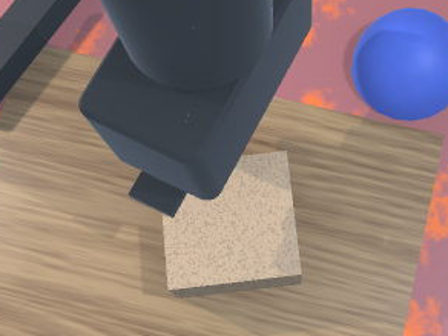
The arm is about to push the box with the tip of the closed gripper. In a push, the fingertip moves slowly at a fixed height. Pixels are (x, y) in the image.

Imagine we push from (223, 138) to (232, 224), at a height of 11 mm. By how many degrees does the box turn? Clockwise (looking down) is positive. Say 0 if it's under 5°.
0
